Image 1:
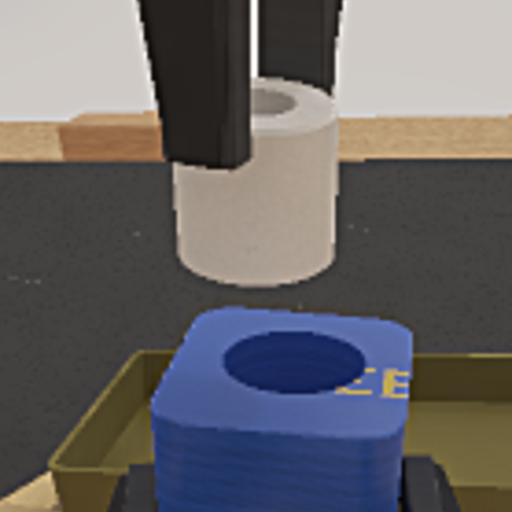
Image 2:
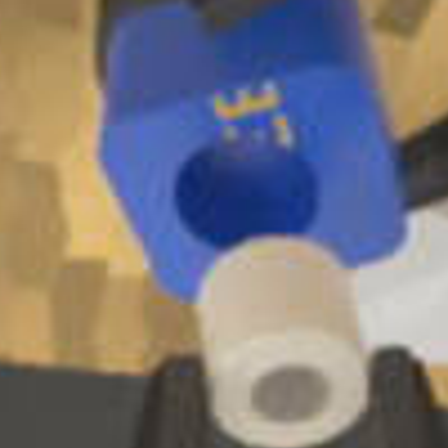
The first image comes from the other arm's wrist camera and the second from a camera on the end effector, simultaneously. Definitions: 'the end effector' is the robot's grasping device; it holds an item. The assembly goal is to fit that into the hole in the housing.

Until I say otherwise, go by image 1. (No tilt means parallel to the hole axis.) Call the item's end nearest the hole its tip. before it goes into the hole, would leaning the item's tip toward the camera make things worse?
no
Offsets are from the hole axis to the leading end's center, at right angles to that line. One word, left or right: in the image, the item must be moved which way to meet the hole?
right
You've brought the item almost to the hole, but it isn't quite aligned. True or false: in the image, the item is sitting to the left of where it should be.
True
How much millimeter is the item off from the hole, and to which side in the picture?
5.5 mm to the left
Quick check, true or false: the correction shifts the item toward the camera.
False
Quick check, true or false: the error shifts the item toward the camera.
True
